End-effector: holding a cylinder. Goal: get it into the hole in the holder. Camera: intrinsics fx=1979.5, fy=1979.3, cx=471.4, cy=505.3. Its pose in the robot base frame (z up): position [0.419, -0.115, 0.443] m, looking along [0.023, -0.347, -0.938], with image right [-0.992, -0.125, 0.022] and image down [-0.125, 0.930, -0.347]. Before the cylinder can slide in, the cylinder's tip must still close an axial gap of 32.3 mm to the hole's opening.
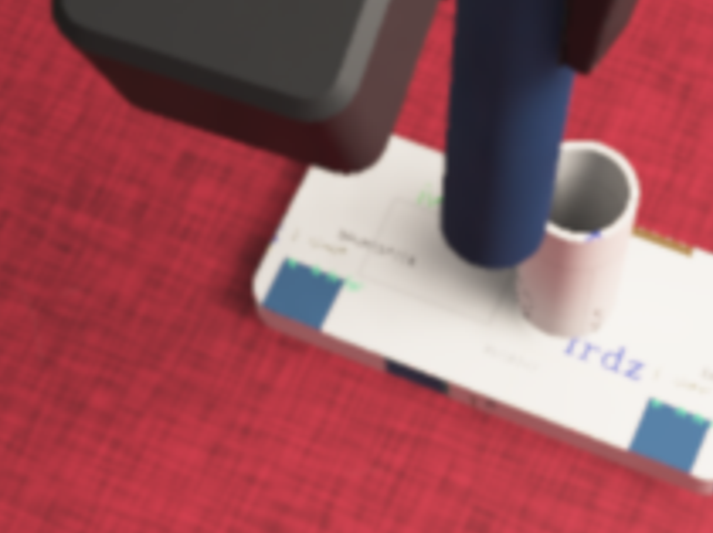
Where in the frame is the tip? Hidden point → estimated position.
(492, 223)
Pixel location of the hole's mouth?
(581, 190)
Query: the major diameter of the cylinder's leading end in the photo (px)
97 px
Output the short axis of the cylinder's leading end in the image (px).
86 px
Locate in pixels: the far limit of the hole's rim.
(586, 147)
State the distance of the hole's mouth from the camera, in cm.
44.0 cm
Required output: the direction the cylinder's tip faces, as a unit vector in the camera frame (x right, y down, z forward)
[-0.05, 0.34, 0.94]
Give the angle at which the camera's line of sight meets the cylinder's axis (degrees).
28 degrees
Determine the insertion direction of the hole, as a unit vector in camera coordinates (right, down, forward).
[-0.02, 0.35, 0.94]
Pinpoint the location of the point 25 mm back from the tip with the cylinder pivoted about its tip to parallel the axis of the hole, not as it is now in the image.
(497, 159)
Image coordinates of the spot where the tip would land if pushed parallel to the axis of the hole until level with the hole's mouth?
(488, 295)
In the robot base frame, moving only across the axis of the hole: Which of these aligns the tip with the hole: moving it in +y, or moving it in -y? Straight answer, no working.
-y
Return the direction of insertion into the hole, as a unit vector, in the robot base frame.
[0.00, 0.00, -1.00]
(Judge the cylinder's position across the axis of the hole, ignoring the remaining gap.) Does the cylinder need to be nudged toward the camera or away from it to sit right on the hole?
Away from it
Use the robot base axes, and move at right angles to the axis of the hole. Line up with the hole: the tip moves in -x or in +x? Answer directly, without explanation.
-x
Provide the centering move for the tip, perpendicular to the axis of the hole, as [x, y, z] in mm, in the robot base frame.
[-17.2, -28.2, 0.0]
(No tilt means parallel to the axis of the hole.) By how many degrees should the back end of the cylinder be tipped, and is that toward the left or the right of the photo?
2°, toward the left.
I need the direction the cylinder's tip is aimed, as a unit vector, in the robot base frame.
[0.03, 0.00, -1.00]
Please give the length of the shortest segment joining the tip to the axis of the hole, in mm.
33.1 mm
